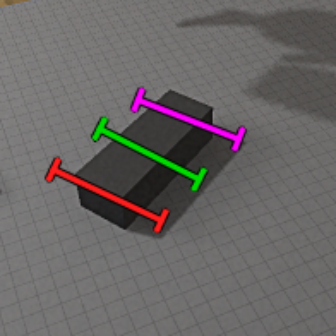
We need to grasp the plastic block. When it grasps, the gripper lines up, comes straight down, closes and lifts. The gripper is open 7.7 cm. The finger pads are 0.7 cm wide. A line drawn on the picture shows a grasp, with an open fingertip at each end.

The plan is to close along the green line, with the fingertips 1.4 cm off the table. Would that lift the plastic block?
Yes
